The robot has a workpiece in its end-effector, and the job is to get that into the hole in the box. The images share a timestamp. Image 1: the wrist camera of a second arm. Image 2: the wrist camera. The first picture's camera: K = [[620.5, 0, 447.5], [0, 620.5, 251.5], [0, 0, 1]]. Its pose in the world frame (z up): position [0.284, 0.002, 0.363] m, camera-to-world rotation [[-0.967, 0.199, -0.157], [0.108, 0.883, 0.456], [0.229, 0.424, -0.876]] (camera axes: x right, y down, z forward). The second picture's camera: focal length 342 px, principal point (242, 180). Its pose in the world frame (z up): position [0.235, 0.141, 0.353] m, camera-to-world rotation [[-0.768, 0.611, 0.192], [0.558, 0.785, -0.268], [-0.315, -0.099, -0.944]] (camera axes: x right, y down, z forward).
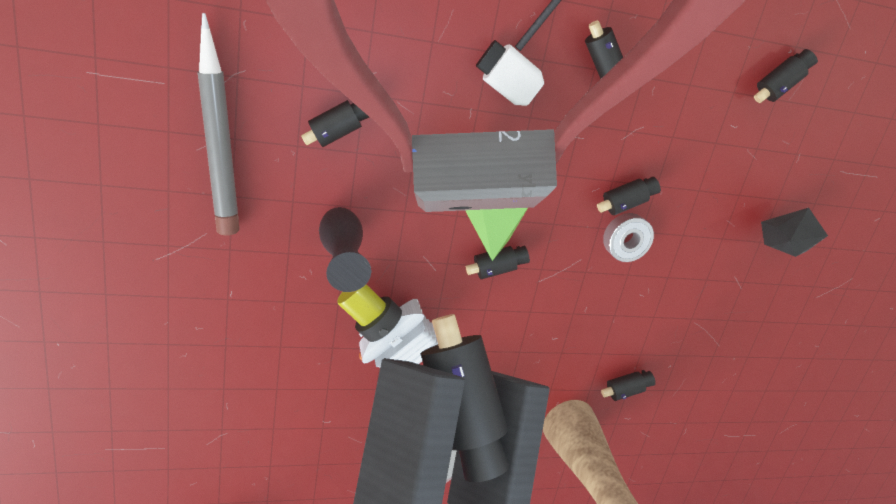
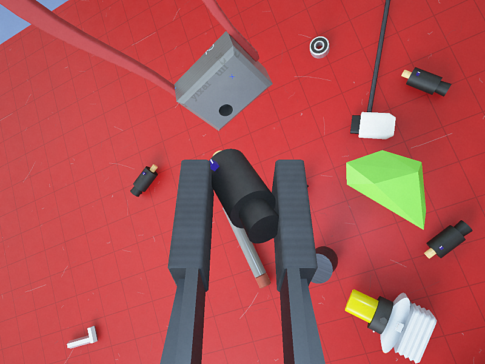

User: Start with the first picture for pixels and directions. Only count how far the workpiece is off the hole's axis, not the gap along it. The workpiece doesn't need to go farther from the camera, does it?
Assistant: Yes, it does.
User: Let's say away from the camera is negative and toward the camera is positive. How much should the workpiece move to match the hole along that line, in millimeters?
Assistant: -5.2 mm
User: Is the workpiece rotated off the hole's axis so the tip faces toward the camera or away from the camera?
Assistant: Toward
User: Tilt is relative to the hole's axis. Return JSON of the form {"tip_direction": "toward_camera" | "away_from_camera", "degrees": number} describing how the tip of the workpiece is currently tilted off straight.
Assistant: {"tip_direction": "toward_camera", "degrees": 3}
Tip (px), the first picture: (443, 317)
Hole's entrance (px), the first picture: (460, 208)
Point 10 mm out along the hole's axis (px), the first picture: (461, 244)
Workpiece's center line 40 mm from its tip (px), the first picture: (484, 464)
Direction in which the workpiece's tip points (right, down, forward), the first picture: [-0.27, -0.96, 0.00]
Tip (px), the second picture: (219, 156)
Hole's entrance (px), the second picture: (225, 110)
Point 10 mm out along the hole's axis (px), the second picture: (229, 123)
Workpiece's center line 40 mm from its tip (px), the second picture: (263, 225)
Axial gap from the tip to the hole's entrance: 29.2 mm
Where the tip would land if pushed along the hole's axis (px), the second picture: (209, 112)
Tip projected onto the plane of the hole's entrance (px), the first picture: (438, 206)
